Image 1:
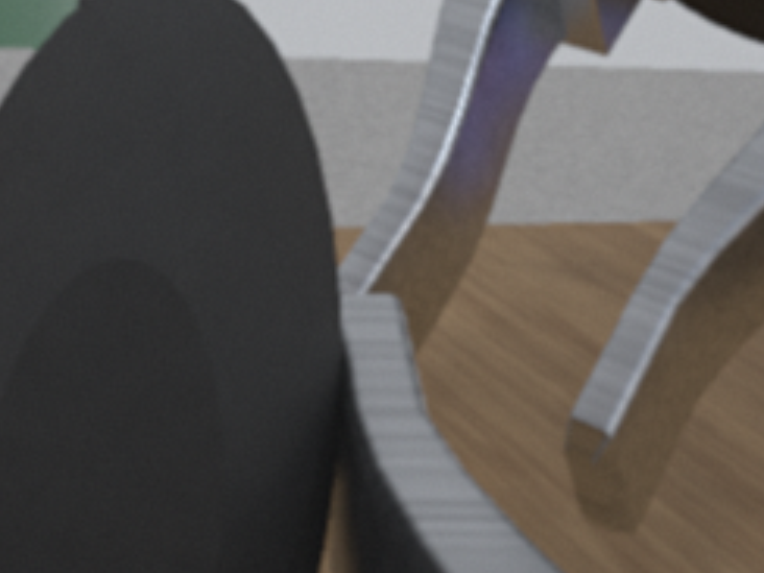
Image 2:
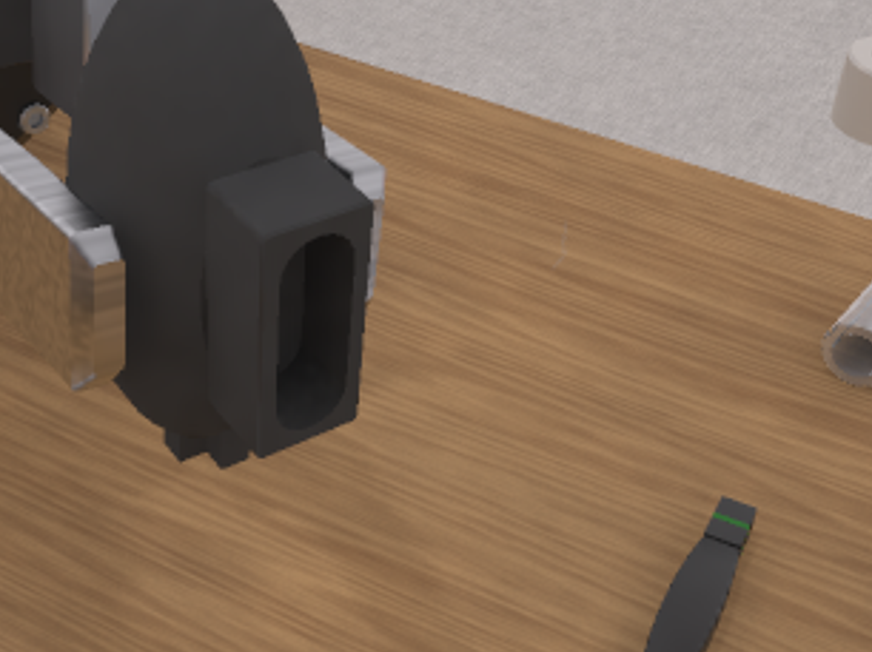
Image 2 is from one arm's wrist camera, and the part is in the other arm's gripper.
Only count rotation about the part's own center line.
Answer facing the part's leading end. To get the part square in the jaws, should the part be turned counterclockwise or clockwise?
Clockwise

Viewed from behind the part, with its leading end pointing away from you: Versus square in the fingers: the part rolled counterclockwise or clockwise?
Clockwise

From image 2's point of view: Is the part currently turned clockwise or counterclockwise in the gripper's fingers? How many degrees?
Counterclockwise, 6°
